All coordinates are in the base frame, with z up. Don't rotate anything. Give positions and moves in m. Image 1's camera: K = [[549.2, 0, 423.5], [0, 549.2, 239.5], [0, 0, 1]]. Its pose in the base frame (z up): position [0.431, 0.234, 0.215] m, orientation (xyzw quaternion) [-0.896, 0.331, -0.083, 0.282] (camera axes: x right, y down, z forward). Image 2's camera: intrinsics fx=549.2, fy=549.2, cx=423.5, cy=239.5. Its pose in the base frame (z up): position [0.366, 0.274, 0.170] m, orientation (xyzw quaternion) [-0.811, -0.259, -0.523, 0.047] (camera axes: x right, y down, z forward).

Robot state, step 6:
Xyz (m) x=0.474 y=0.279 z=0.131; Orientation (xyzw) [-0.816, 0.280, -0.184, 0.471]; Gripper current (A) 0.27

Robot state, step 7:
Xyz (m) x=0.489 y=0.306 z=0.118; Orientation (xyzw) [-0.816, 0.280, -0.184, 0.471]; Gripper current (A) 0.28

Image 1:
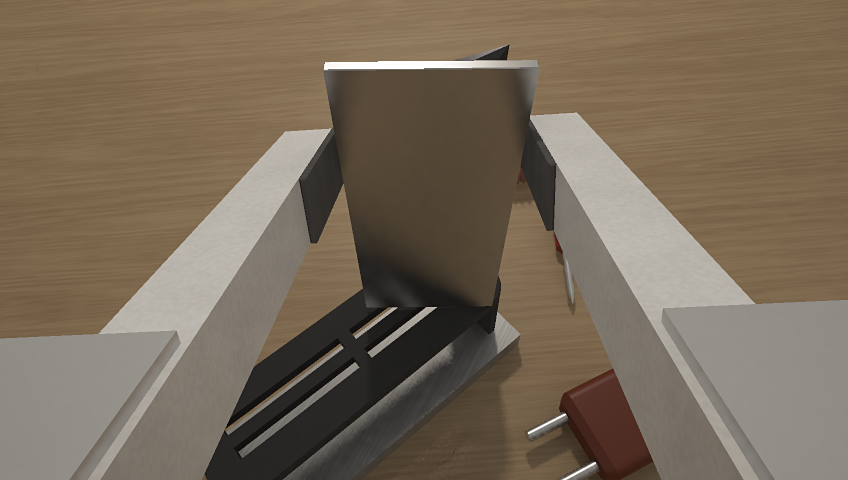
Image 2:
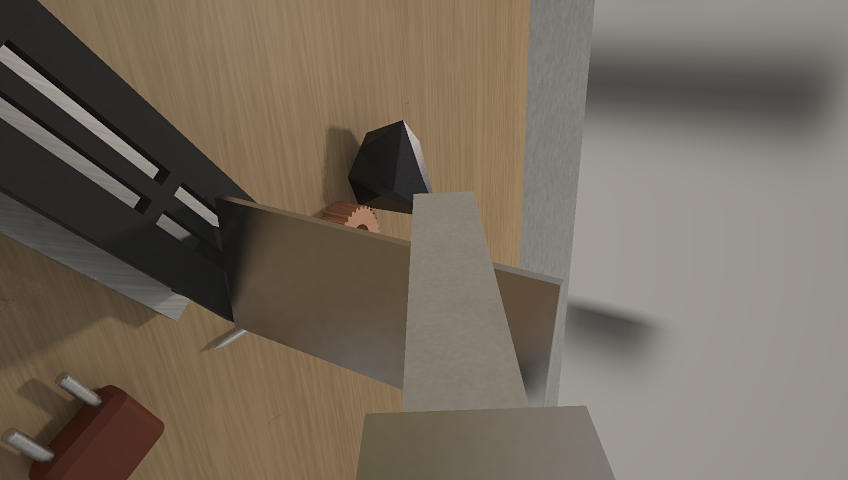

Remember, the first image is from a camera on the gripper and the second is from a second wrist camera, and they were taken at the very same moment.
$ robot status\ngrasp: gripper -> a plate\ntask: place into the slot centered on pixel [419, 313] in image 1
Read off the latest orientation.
[-0.816, 0.280, -0.184, 0.471]

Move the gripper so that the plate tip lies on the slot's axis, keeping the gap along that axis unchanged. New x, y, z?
x=0.485 y=0.306 z=0.118
